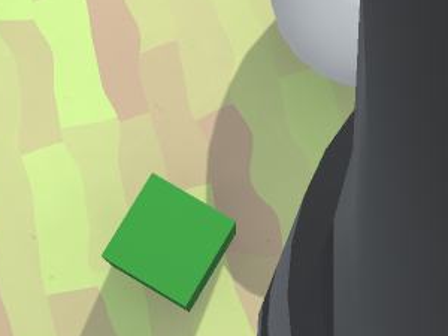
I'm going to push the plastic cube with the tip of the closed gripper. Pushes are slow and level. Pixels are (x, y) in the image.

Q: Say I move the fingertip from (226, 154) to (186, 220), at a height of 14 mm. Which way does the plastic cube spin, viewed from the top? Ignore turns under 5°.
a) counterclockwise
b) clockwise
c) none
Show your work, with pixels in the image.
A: In the image, it goes mostly down.
The center of mass is at (171, 244).
The push's line passes through the center of mass.
Pushing down, through the center of mass, slides it with almost no turn.
Answer: c
